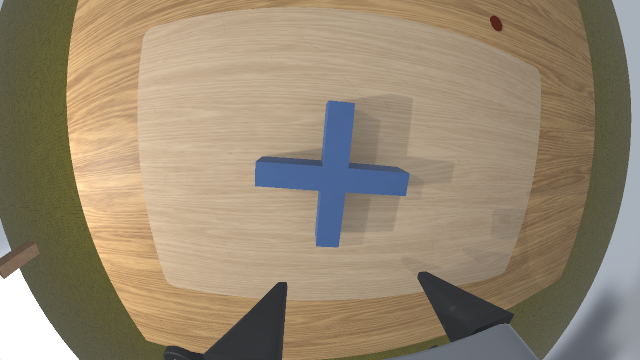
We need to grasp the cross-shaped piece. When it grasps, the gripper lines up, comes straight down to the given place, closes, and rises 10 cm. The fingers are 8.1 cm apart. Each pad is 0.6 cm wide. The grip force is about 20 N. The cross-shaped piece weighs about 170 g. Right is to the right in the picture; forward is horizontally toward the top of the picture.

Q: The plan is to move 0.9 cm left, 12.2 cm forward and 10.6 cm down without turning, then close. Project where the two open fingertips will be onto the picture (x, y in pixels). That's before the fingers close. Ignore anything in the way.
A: (283, 89) and (371, 89)

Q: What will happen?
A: The fingers miss it, and close on air.
